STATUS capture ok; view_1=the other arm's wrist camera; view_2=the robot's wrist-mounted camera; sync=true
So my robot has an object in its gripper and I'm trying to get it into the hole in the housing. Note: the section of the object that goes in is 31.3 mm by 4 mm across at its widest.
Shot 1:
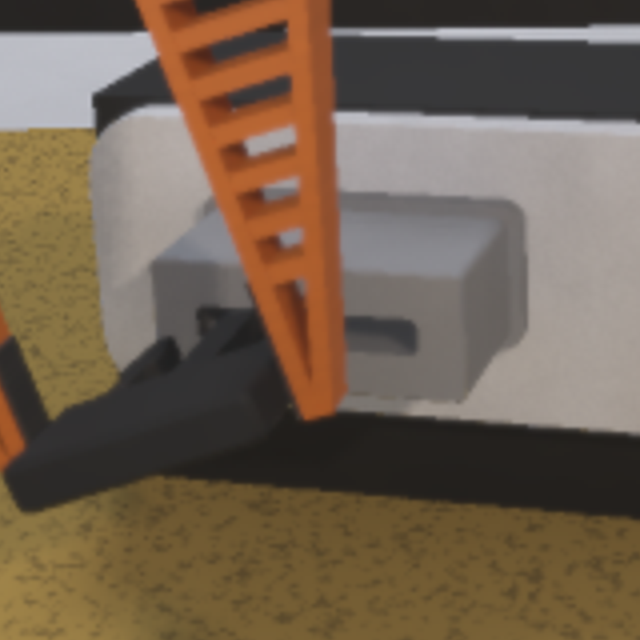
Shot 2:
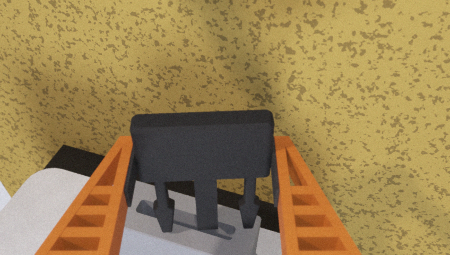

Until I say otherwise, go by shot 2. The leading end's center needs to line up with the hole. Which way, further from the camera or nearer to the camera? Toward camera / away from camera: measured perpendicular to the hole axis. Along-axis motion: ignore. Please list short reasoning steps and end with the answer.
Shot 2: leading end at (207, 225), hole at (185, 219)
Shot 1: leading end at (245, 324), hole at (305, 330)
Let g be the gap along the axis, d the offset away from shot 2's camera, and s the offset to the right in shot 2
s ≈ 7.1 mm
In shot 2 it looks -2.1 mm out along the axis: 0.57 g + 0.82 d - 0.03 s = -2.1
In shot 1 it looks -6.8 mm across the axis (right is positive): 0.89 d - 0.45 s = -6.8
Solving: g = 2.5 mm, d = -4.1 mm
=> Further
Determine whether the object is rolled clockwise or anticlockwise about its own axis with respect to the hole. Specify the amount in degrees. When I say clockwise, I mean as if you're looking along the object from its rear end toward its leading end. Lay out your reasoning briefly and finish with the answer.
Across its leading end, its midline runs from (162, 227) to (252, 223)
Matched to the hole, that would run from (165, 213) to (251, 236)
So it's rolled about 21° anticlockwise
=> Anticlockwise, 21°
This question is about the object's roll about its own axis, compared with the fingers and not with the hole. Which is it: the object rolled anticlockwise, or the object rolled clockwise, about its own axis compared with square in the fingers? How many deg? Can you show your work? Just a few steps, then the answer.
Across its leading end, its midline runs from (162, 227) to (252, 223)
Square in the fingers, that would run from (162, 225) to (253, 225)
So it's rolled about 3° anticlockwise
=> Anticlockwise, 3°
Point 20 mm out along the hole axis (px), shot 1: (255, 385)
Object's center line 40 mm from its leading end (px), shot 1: (142, 441)
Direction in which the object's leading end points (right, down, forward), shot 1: [0.22, -0.30, 0.93]
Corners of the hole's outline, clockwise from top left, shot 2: (141, 198), (236, 226), (231, 241), (134, 211)
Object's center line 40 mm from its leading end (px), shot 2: (203, 132)
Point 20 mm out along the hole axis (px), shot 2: (184, 178)
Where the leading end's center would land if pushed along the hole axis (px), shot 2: (207, 229)
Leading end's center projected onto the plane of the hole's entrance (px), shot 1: (251, 319)
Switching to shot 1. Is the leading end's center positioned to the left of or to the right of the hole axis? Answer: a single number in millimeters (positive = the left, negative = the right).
8.1
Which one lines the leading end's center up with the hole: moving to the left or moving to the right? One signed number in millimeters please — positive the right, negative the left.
8.1
